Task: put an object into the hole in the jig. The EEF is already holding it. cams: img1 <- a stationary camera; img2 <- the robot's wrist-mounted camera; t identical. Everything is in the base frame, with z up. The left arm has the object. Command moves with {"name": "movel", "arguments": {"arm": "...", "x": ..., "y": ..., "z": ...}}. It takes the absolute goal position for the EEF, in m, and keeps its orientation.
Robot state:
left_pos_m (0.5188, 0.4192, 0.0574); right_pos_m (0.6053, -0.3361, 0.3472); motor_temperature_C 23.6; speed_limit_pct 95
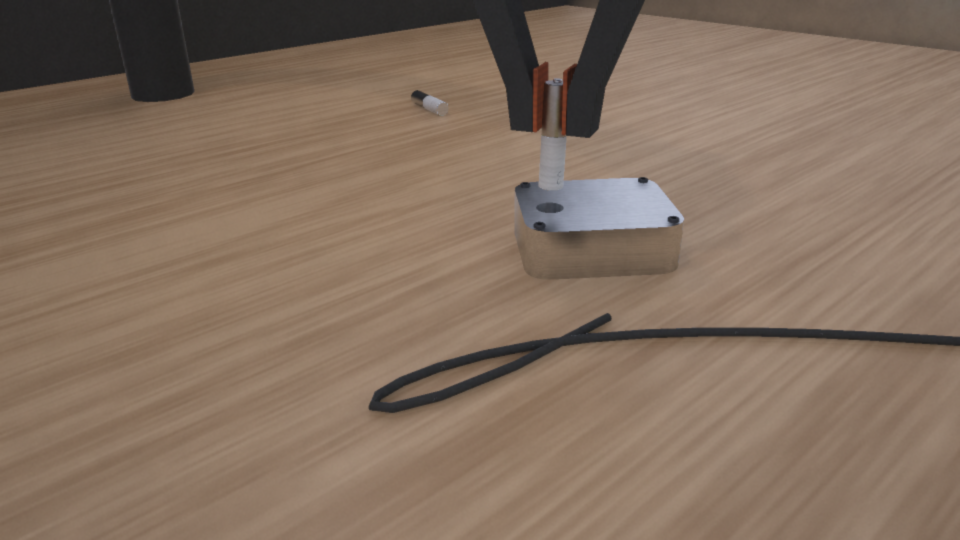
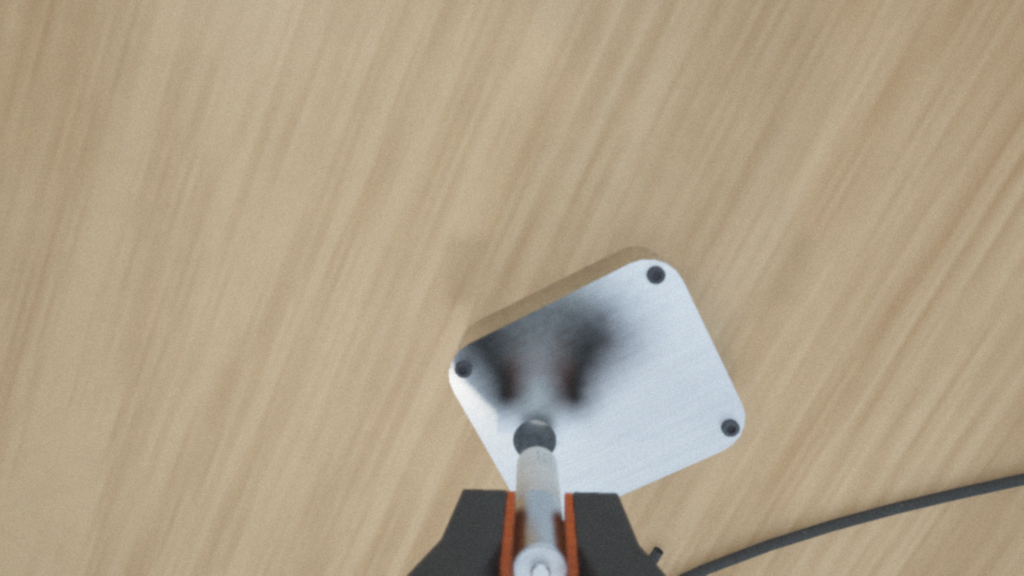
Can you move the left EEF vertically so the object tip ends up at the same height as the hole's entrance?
{"name": "movel", "arguments": {"arm": "left", "x": 0.5188, "y": 0.4192, "z": 0.0471}}
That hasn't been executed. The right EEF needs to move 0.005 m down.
{"name": "movel", "arguments": {"arm": "right", "x": 0.6053, "y": -0.3361, "z": 0.3422}}
